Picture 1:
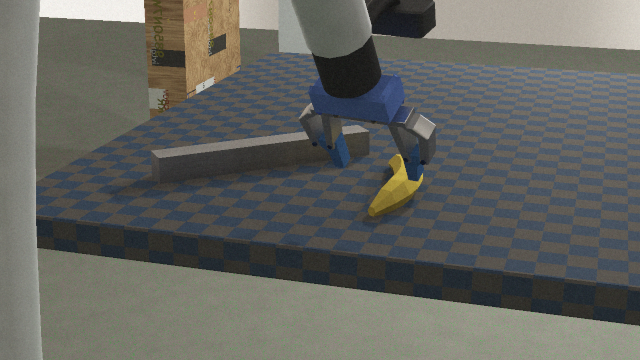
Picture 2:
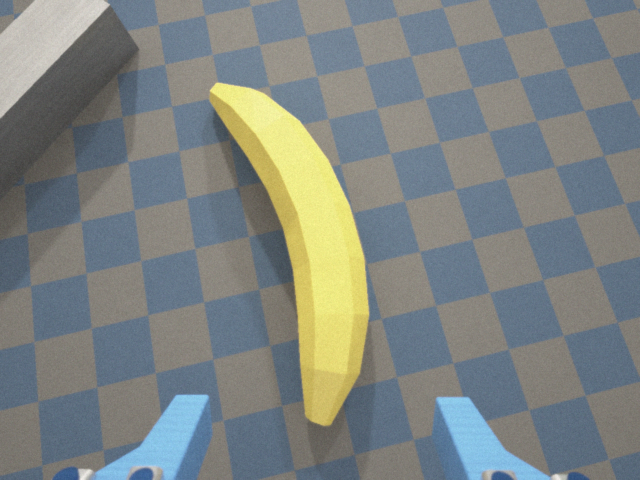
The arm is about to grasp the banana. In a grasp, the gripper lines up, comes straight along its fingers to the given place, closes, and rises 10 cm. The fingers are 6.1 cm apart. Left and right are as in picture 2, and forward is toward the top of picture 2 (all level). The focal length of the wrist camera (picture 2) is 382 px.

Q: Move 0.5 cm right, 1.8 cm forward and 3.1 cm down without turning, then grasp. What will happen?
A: It's held firmly, and lifts cleanly.
